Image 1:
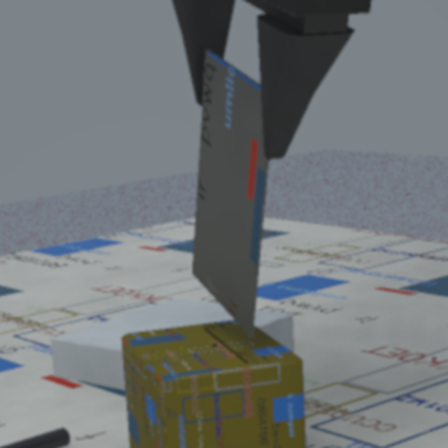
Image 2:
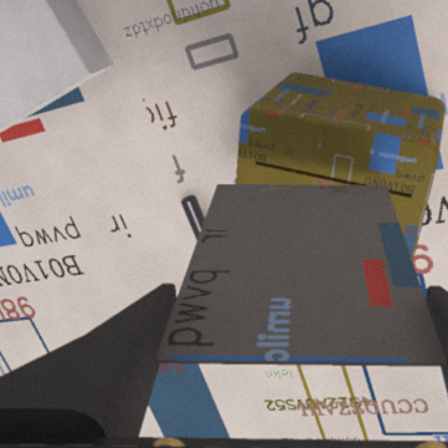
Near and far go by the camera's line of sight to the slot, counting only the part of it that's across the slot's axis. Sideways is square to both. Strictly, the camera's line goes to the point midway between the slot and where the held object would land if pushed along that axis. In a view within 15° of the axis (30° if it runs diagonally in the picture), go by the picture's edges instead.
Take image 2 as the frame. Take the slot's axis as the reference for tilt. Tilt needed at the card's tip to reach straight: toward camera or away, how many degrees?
Toward, 8°
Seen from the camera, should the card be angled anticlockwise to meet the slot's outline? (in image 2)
No
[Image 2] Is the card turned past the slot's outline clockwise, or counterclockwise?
counterclockwise
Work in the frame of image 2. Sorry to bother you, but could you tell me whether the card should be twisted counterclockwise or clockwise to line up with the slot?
Clockwise
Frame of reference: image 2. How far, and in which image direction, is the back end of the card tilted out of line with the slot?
12° to the right
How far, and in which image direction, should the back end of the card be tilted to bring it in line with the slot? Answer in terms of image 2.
12° to the left
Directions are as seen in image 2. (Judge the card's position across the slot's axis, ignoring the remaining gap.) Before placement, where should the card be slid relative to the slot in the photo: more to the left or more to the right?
It should be slid more to the right.
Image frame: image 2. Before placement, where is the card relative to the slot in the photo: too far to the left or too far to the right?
It's too far to the left.
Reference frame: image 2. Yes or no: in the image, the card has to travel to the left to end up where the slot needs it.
No
